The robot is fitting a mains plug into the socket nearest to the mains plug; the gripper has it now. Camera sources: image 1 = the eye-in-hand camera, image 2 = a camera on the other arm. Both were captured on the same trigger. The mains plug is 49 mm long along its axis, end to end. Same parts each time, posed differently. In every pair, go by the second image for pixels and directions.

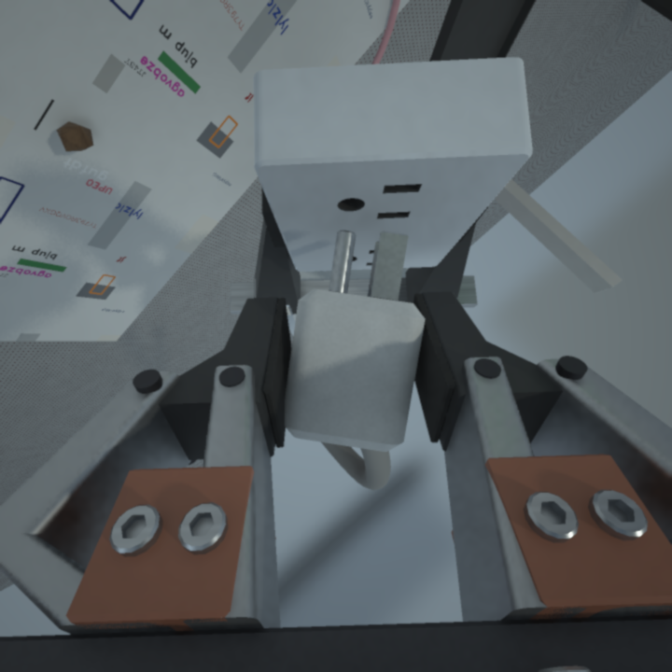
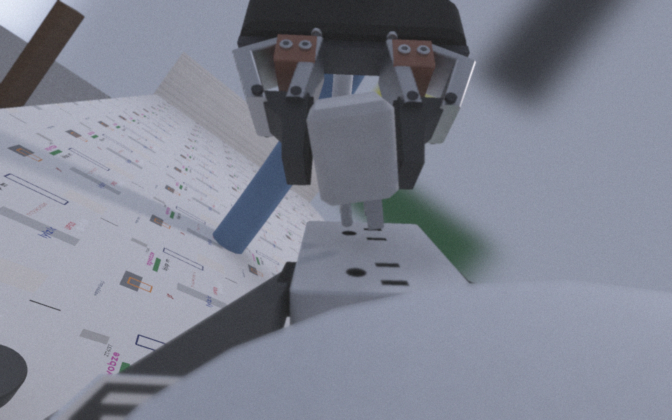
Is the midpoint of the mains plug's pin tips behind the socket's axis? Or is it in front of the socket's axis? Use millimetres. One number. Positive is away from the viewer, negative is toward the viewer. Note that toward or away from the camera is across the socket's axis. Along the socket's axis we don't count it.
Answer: -4
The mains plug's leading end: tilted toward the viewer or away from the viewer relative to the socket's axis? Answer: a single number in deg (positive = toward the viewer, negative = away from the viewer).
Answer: -13
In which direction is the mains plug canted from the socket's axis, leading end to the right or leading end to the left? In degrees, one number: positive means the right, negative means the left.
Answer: 9
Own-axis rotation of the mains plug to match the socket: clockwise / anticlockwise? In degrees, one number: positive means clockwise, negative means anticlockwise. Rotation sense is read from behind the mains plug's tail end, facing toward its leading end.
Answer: 0
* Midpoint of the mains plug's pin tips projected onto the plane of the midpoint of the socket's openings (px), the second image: (360, 236)
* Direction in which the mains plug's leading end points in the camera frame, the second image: [0.14, 0.89, 0.44]

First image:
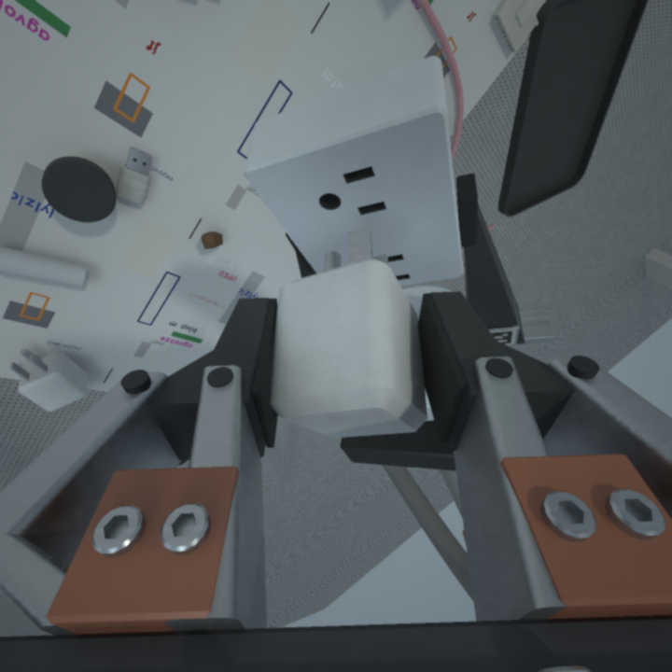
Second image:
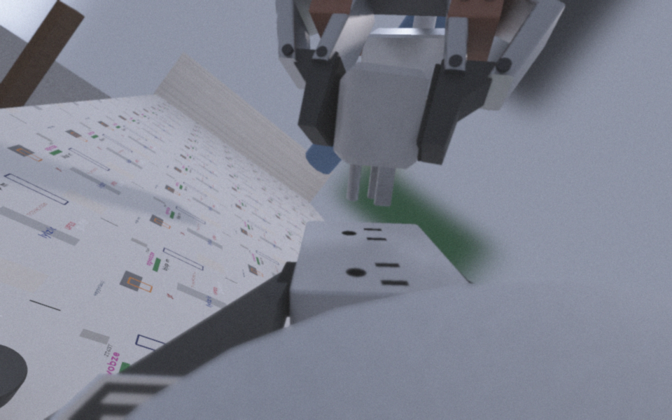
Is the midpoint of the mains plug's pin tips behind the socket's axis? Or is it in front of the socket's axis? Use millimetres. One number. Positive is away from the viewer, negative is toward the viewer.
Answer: -4
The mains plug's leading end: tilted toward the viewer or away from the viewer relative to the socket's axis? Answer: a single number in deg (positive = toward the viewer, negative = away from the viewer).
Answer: 1
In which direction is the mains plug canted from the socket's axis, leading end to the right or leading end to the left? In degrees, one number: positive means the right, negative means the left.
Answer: -3
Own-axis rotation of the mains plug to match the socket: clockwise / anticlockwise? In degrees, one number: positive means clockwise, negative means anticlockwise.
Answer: 5
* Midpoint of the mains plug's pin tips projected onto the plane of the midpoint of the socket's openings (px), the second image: (363, 236)
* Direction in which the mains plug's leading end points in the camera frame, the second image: [-0.10, 0.97, 0.24]
